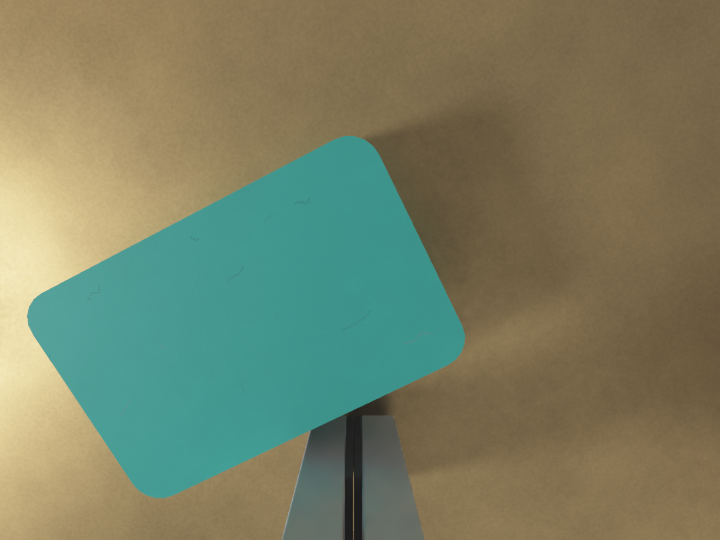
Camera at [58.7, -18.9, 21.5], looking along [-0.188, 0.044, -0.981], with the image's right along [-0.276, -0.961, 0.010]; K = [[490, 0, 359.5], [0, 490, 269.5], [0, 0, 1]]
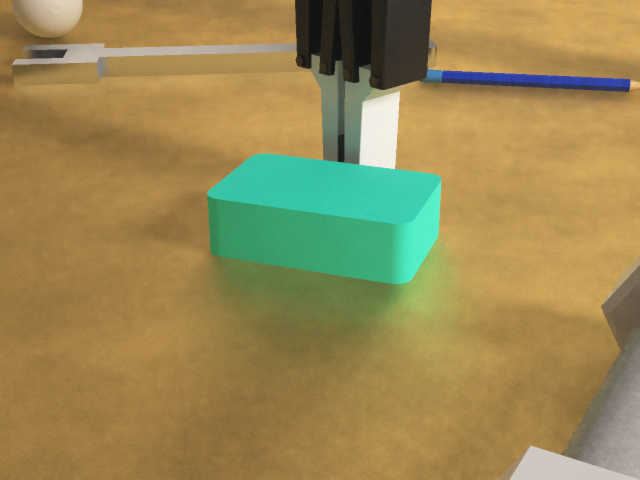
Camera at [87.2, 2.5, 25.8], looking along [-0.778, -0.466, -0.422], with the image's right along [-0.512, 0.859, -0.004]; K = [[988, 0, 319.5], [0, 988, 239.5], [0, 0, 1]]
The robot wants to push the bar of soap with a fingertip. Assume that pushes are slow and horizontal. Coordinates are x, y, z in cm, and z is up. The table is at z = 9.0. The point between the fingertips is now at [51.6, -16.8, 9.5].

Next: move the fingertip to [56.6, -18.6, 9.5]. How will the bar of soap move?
It slides, and turns counterclockwise by about 40° (seen from above).

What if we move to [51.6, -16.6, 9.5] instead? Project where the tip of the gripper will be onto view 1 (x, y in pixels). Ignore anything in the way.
[344, 457]

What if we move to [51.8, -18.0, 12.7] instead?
[406, 521]

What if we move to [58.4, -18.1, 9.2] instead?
[326, 195]
